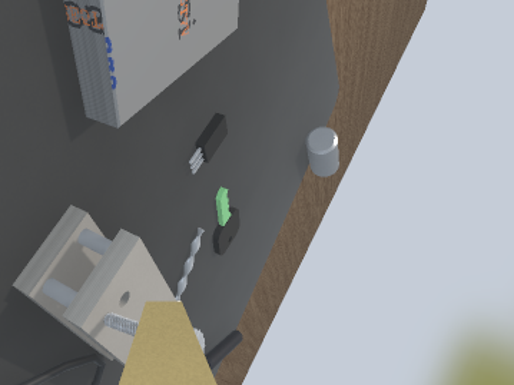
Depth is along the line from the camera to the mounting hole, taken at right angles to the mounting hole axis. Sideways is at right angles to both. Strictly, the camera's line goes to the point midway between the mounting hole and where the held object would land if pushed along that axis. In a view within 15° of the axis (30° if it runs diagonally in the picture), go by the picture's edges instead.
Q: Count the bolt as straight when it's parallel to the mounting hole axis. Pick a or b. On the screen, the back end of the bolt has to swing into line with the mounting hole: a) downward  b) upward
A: a
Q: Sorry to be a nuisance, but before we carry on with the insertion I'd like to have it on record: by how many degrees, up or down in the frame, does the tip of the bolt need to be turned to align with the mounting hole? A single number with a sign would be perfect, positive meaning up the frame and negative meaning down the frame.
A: +7.7°
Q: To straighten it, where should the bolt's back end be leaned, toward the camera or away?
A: It should be leaned away from the camera.
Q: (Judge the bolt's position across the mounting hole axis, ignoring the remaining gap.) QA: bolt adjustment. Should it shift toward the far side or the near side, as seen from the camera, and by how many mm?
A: Far side, 4 mm
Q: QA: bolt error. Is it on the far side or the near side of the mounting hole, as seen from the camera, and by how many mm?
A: Near side, 4 mm
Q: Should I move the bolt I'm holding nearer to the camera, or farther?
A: I should move it farther.
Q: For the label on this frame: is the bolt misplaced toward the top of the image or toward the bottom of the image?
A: Bottom
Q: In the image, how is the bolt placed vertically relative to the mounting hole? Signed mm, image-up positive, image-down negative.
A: -7 mm
